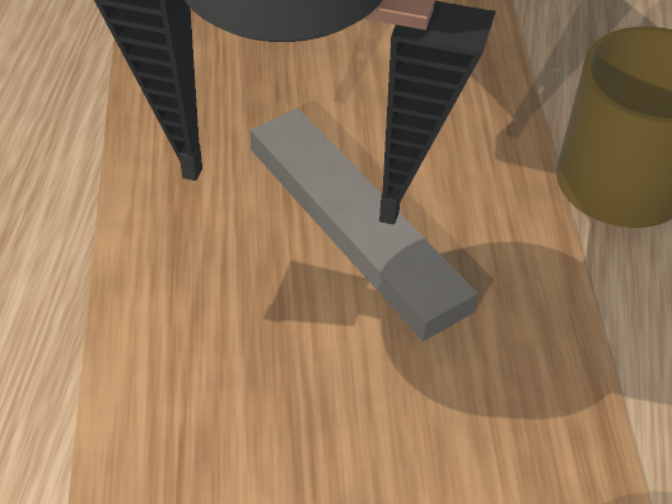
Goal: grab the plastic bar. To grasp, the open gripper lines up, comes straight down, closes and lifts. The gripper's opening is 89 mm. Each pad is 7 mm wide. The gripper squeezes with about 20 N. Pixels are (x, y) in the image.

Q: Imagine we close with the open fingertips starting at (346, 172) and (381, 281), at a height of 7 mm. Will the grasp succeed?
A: No.
